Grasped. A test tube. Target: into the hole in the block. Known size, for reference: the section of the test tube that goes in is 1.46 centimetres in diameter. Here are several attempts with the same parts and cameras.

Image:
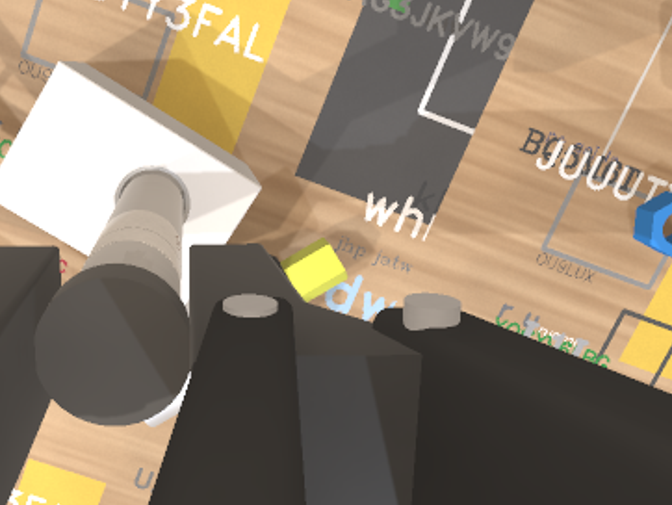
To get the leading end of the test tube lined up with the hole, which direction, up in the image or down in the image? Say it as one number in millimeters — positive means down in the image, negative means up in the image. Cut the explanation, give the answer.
-0.2
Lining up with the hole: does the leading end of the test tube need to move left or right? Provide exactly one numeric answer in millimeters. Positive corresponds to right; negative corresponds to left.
0.0
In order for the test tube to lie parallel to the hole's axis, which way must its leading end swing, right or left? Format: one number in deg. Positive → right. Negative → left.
0

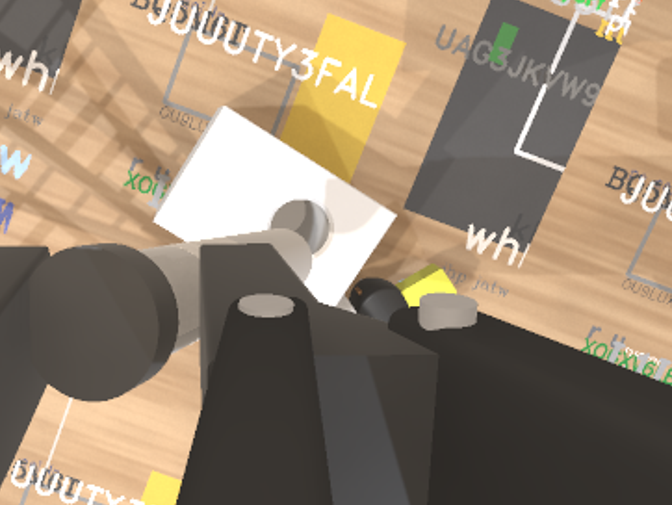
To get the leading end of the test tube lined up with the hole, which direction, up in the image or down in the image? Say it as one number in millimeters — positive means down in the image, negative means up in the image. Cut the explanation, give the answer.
-3.0
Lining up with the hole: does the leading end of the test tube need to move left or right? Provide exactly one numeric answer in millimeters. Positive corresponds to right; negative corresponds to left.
8.4
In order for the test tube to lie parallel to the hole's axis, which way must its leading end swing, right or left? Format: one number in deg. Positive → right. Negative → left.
-21

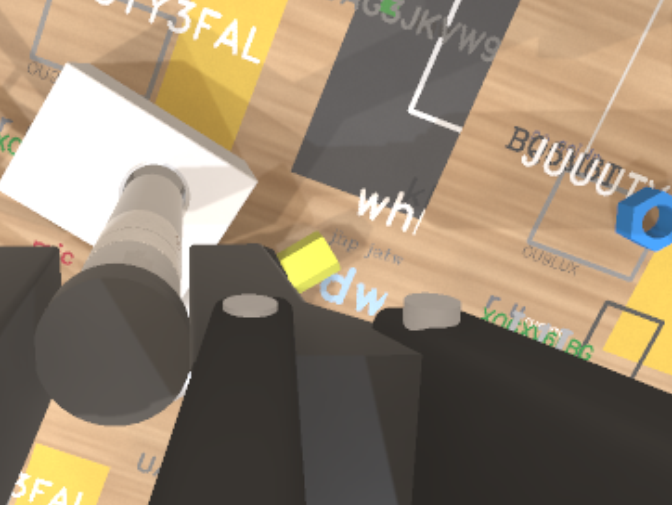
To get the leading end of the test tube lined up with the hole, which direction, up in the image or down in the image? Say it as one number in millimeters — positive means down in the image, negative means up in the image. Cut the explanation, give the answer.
0.0
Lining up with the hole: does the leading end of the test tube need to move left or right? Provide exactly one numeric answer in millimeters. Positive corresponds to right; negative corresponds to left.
0.0
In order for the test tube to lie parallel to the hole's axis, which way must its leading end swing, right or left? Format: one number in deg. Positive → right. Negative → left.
0

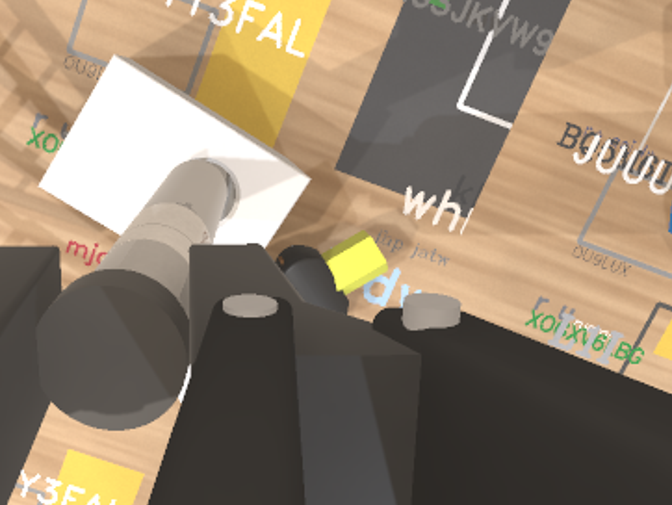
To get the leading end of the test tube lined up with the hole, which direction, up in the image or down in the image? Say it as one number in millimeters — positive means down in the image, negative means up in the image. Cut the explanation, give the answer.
1.8
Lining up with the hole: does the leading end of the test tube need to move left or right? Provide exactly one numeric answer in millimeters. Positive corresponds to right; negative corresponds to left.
1.7
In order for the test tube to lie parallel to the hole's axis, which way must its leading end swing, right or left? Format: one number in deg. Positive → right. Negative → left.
-7

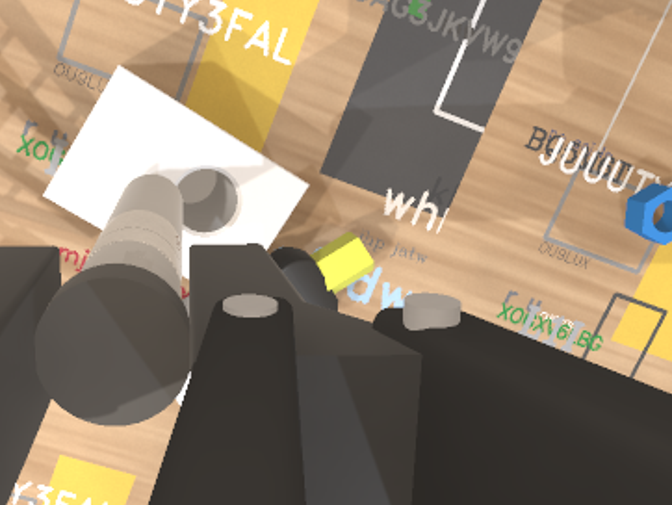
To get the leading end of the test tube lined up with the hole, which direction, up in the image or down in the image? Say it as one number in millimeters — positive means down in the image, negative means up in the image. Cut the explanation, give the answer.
0.7
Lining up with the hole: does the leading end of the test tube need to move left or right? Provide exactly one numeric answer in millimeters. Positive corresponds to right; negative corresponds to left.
13.4
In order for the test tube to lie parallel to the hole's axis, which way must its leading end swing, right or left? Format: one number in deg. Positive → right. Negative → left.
-5

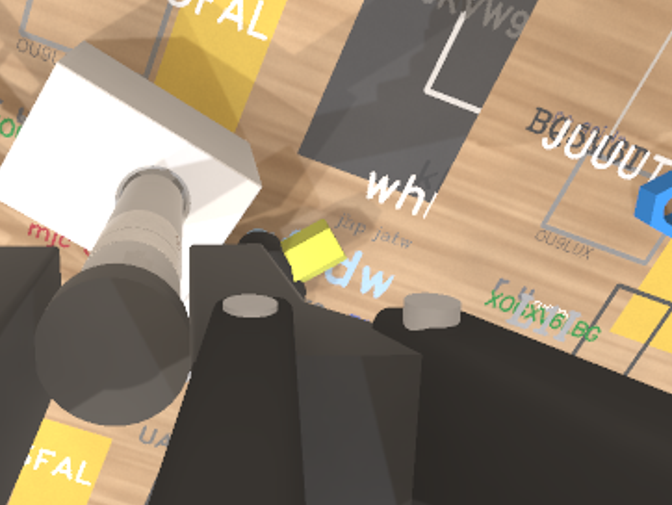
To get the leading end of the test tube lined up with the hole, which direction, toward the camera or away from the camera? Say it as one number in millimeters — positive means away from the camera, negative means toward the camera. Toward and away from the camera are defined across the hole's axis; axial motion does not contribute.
0.1
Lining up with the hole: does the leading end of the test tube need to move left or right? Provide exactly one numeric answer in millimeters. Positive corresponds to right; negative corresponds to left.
0.1
